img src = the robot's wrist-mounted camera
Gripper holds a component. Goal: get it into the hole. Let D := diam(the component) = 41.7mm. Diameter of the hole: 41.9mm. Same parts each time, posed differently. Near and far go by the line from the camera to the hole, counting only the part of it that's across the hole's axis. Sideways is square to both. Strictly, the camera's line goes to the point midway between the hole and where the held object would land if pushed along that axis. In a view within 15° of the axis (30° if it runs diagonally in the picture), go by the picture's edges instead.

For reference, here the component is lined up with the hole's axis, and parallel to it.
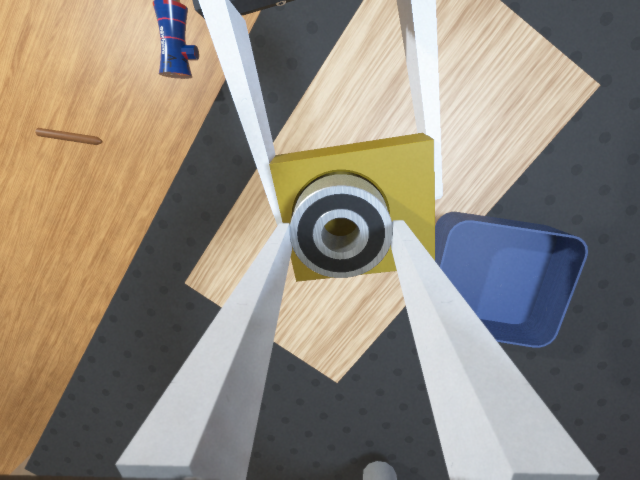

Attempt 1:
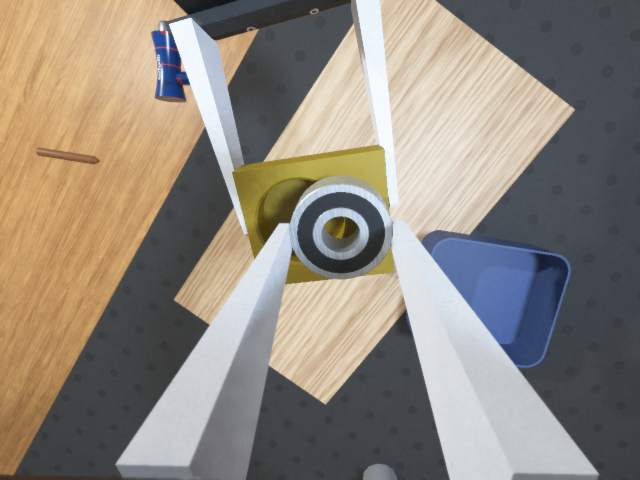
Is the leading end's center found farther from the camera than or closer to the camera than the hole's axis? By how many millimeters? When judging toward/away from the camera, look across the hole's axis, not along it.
7 mm closer
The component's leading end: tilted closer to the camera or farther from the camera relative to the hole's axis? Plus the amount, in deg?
0°
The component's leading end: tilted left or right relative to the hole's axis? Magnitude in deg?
0°
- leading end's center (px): [340, 221]
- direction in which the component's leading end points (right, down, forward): [0.05, -0.39, 0.92]

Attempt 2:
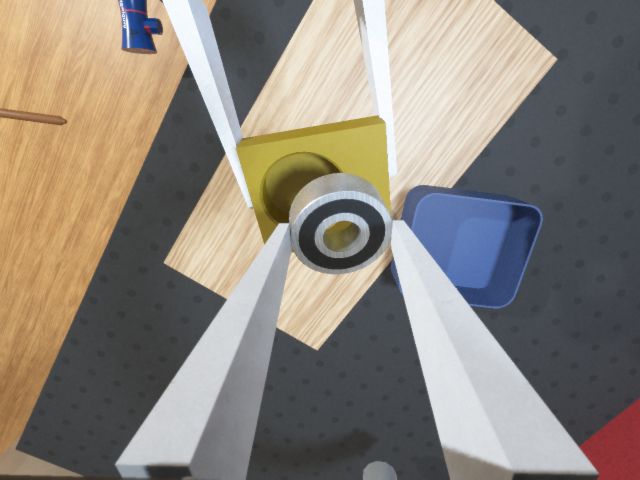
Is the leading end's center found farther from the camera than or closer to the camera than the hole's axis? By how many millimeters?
1 mm farther
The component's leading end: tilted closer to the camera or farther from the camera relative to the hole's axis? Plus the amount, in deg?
6° closer
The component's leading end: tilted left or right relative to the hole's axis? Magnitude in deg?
5° left
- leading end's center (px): [336, 216]
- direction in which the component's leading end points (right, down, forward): [-0.11, -0.60, 0.79]

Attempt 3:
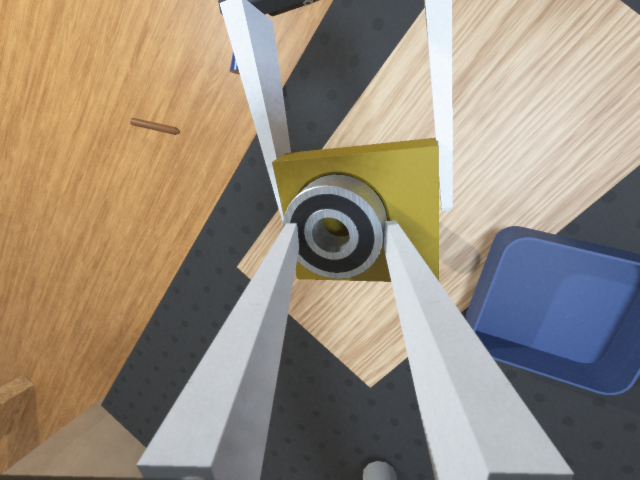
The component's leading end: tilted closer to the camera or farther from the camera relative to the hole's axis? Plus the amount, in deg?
0°
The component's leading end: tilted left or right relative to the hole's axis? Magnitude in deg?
0°
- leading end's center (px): [339, 220]
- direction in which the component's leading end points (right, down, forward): [0.28, -0.45, 0.85]

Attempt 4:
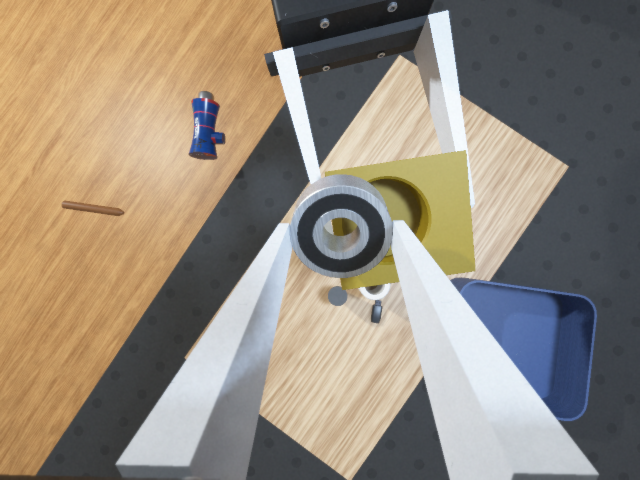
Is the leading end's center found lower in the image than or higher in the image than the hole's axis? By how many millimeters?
2 mm higher
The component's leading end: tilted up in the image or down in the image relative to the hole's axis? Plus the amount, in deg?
18° up
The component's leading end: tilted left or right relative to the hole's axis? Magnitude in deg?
2° right
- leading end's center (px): [340, 220]
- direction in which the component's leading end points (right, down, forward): [0.05, -0.46, 0.89]

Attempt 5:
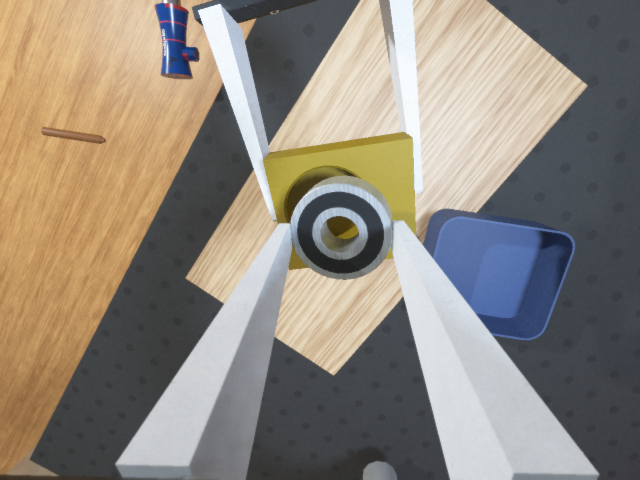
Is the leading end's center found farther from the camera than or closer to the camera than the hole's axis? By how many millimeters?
1 mm closer
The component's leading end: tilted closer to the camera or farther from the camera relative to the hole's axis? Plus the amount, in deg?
5° farther
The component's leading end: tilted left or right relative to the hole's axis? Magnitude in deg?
8° right
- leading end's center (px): [344, 222]
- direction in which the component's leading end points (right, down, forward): [0.19, -0.38, 0.91]

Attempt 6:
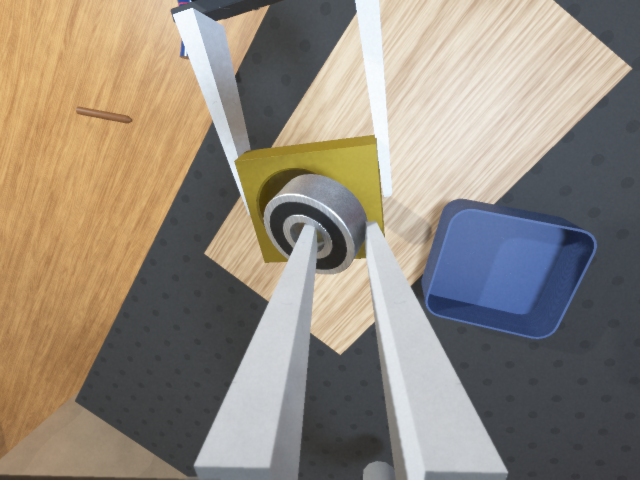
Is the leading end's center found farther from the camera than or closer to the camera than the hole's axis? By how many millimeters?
13 mm closer
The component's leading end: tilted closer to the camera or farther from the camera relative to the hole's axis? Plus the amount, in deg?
17° closer
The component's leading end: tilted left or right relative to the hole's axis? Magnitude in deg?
12° right
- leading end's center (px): [322, 216]
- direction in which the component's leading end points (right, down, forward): [0.44, -0.62, 0.65]

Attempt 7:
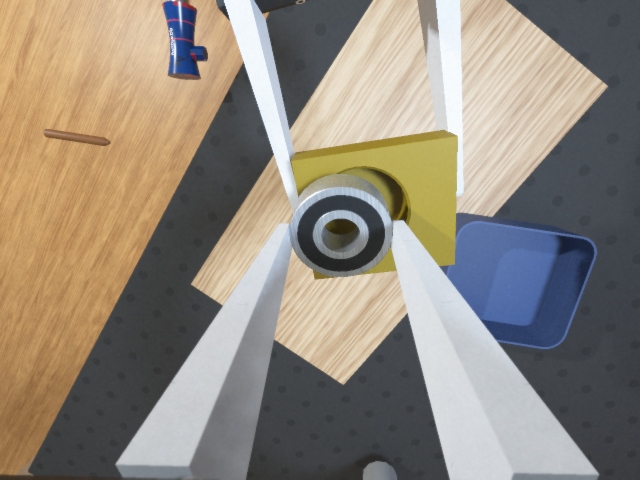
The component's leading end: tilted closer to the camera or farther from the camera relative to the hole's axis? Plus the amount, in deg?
3° closer
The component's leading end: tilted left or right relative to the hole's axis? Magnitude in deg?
0°
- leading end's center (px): [340, 219]
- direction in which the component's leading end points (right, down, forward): [0.05, -0.50, 0.86]
